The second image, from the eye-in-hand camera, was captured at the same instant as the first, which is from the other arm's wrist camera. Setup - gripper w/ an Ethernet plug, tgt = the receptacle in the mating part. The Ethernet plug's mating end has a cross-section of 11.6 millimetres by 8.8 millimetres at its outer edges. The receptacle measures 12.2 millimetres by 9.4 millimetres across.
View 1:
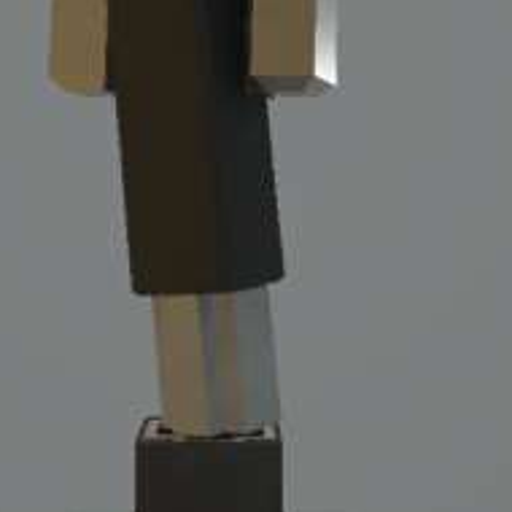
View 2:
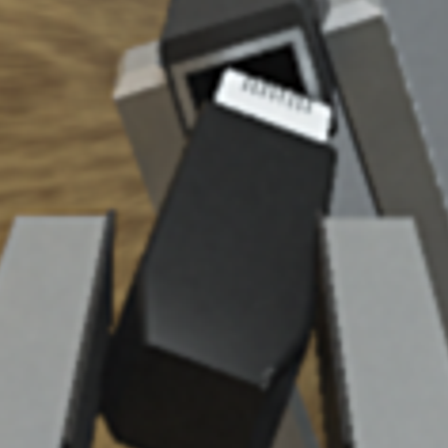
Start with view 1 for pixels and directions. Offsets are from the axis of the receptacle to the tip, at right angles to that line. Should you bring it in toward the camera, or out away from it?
Out away from it

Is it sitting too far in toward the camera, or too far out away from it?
Too far in toward the camera

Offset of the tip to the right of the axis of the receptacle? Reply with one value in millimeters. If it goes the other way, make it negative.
1.4

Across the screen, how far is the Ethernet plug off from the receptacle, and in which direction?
1.4 mm to the right

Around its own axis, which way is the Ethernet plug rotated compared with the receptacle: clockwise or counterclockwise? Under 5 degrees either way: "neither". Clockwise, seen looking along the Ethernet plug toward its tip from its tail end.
Clockwise
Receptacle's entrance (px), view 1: (210, 429)
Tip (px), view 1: (222, 425)
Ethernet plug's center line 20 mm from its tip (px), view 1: (205, 243)
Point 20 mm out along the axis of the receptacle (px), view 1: (210, 251)
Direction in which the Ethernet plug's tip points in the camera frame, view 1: [0.10, 0.99, -0.13]
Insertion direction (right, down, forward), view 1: [0.00, 0.99, -0.13]
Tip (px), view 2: (269, 116)
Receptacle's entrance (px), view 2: (247, 89)
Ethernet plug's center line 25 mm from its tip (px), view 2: (240, 222)
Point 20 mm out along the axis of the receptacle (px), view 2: (242, 160)
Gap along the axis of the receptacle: 1.1 mm
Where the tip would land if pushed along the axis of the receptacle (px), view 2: (269, 113)
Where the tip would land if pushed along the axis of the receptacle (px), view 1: (222, 435)

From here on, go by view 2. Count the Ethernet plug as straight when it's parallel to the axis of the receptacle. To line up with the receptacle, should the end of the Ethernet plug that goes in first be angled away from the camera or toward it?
away

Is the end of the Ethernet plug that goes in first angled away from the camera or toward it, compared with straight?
toward

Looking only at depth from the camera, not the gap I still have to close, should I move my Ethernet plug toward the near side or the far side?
Toward the near side.

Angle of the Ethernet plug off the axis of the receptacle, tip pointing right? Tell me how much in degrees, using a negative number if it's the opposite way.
5
